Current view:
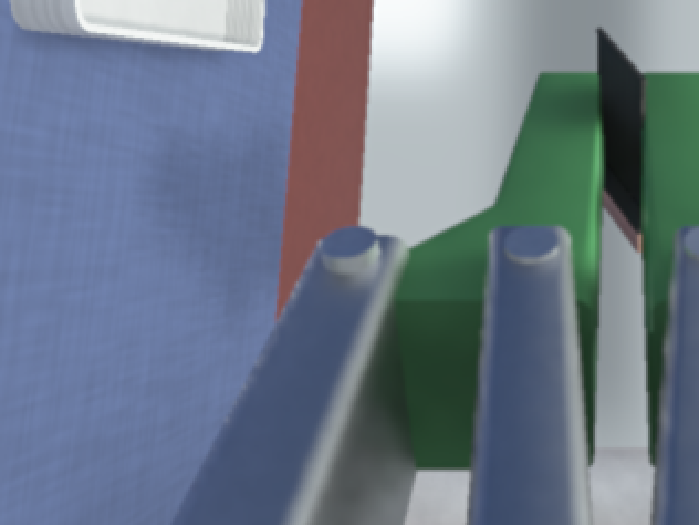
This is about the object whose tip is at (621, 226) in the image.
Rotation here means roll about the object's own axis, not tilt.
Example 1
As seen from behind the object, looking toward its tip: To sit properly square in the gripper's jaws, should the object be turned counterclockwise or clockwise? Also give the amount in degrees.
clockwise, 31°

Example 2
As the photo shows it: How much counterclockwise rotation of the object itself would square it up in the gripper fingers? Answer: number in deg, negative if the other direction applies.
-31

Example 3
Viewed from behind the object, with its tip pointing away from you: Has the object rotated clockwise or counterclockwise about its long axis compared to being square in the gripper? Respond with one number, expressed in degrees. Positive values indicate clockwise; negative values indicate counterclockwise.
-31
